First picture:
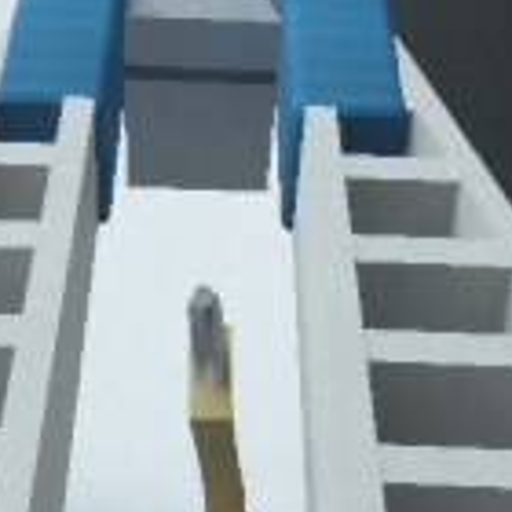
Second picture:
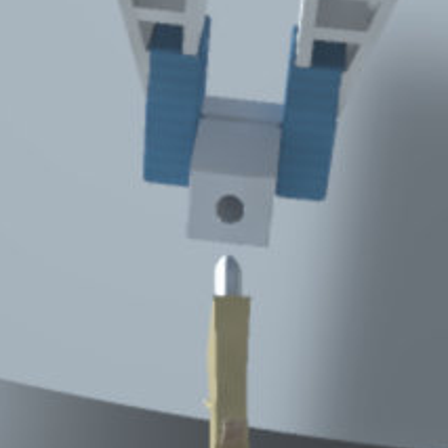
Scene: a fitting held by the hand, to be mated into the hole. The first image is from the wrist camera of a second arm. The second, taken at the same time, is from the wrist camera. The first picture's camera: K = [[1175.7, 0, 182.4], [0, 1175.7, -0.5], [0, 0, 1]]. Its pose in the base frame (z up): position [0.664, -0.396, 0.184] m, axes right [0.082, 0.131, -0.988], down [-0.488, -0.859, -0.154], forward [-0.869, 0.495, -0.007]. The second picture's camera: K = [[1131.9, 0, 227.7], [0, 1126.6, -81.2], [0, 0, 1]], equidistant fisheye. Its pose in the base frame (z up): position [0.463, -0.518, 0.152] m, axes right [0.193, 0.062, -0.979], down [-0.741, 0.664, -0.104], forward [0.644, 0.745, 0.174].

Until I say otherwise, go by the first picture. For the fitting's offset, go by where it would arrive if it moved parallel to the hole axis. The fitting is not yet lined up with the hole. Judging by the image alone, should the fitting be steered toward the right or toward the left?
Toward the left
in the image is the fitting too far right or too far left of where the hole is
too far right
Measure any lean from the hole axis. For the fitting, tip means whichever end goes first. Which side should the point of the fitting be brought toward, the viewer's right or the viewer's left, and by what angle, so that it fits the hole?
The viewer's right, 5°
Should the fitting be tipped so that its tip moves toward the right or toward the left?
Its tip should move toward the right.
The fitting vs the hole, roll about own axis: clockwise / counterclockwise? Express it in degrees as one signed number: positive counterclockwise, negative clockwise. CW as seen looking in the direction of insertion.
-1
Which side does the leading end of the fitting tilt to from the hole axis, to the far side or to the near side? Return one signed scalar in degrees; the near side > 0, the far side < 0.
+1
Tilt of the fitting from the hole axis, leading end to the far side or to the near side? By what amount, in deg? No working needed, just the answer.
Near side, 1°
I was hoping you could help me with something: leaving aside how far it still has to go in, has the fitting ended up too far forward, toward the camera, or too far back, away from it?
forward
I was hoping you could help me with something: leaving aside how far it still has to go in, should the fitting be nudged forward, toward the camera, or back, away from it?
back
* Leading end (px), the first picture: [203, 295]
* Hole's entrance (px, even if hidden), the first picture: [198, 138]
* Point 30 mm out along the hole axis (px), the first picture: [192, 319]
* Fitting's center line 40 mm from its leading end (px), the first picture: [222, 490]
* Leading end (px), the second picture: [228, 262]
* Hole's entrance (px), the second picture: [229, 210]
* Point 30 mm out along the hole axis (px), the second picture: [211, 335]
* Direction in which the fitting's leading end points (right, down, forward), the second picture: [0.00, -0.44, 0.90]
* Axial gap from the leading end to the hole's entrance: 19.1 mm
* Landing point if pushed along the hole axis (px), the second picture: [238, 186]
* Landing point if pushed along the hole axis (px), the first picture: [208, 174]
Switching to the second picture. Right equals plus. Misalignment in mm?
1.0 mm
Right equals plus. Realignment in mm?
-1.0 mm
